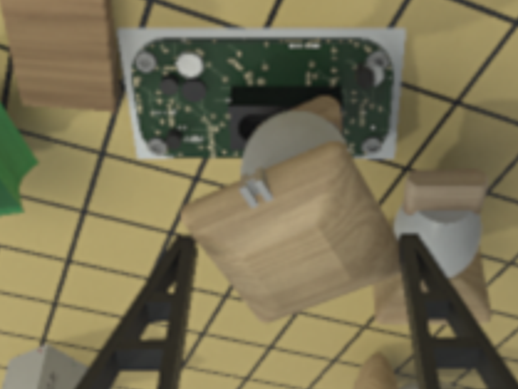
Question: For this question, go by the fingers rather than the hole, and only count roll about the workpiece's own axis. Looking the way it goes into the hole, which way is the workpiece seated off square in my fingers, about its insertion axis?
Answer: Counterclockwise
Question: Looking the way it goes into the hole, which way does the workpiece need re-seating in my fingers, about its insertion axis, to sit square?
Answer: Clockwise
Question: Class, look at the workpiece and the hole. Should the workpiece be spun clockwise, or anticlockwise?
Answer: clockwise
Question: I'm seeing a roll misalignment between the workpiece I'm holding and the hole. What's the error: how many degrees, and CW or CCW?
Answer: 27° CCW
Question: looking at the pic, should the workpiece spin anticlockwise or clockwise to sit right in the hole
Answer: clockwise
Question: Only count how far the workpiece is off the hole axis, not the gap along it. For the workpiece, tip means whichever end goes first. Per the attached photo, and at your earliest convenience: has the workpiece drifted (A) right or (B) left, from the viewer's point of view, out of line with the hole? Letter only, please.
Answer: A
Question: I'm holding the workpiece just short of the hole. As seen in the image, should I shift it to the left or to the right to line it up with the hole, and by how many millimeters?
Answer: To the left, 3.2 mm
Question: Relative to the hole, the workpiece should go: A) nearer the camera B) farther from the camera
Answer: B
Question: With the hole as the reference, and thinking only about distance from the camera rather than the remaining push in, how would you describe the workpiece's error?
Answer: Closer to the camera than the target
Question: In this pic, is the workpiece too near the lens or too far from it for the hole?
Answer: Too near
